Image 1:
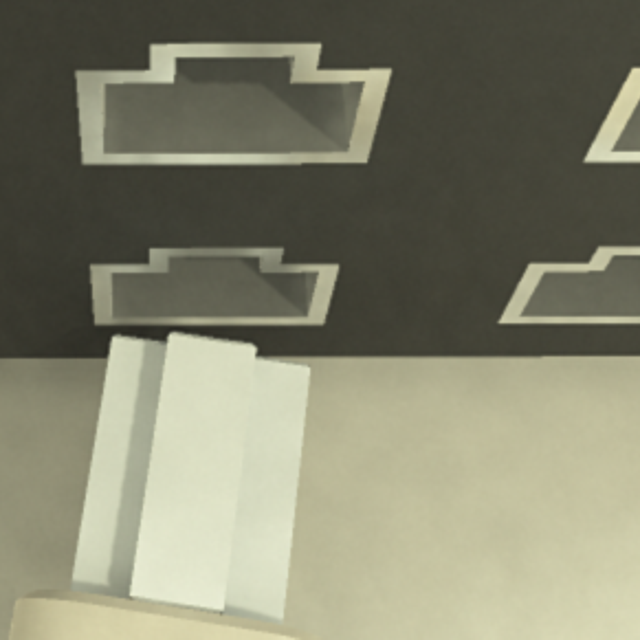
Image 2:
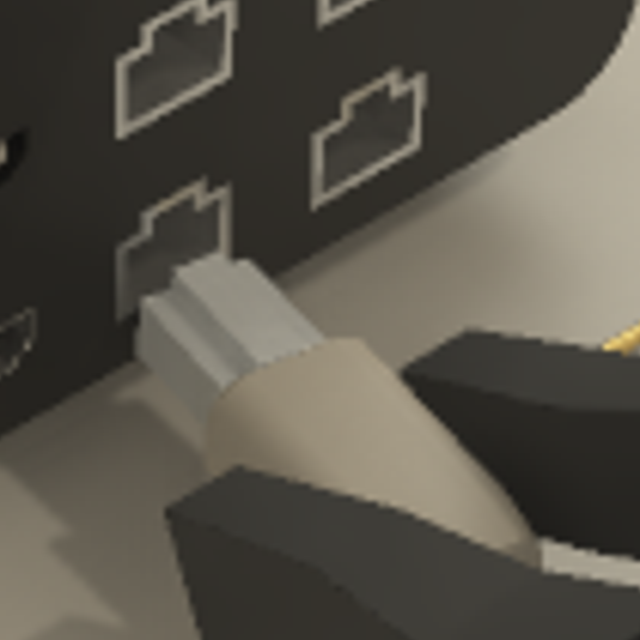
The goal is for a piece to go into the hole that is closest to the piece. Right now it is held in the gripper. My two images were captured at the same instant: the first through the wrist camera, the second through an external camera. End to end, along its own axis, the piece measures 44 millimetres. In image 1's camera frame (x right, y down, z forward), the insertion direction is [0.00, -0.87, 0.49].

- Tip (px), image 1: [209, 364]
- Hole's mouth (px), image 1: [211, 295]
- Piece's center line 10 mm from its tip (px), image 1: [186, 531]
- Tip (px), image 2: [190, 303]
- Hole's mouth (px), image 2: [172, 252]
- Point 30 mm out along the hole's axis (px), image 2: [400, 414]
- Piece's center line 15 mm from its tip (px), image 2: [281, 402]
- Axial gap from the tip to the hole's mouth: 2.6 mm
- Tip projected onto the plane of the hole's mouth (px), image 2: [171, 289]
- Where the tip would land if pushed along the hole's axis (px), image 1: [208, 323]
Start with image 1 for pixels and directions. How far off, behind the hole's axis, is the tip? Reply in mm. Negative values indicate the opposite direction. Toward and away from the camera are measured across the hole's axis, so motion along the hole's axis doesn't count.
4.4
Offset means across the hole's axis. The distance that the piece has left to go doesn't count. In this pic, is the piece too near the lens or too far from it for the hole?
Too far
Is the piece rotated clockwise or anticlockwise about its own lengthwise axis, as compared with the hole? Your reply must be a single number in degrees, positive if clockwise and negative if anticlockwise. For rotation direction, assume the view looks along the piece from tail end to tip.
1
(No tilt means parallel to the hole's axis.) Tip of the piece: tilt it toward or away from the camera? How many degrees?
Away, 3°
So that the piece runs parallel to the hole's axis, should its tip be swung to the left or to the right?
Left
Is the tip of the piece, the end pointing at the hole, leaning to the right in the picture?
Yes
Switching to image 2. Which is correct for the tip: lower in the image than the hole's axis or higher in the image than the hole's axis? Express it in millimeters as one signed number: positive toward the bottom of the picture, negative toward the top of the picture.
2.8
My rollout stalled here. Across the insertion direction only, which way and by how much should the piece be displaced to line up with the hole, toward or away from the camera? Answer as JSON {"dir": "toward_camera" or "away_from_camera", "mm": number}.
{"dir": "toward_camera", "mm": 3.4}
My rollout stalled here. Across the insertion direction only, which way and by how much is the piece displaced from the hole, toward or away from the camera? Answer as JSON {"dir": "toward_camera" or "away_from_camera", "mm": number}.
{"dir": "away_from_camera", "mm": 3.4}
